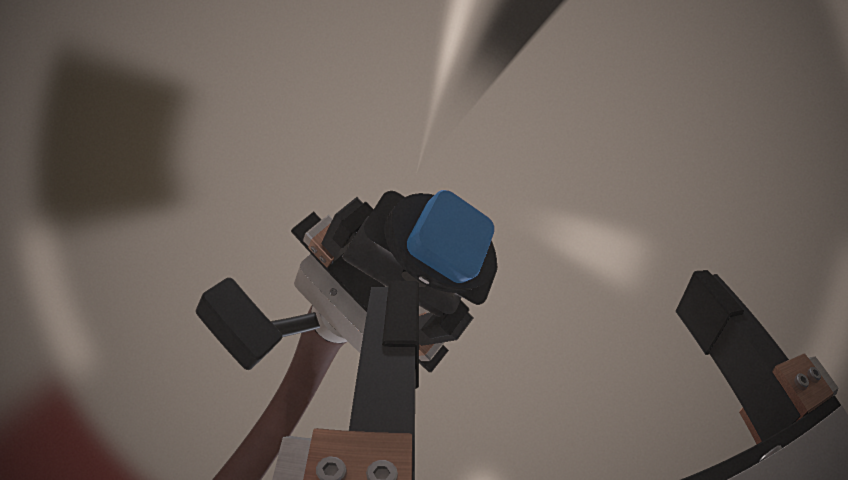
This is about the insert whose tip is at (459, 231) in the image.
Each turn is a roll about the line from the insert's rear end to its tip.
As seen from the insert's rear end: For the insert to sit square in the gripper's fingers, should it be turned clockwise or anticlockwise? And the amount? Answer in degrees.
15 degrees anticlockwise

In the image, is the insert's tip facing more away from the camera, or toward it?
Toward
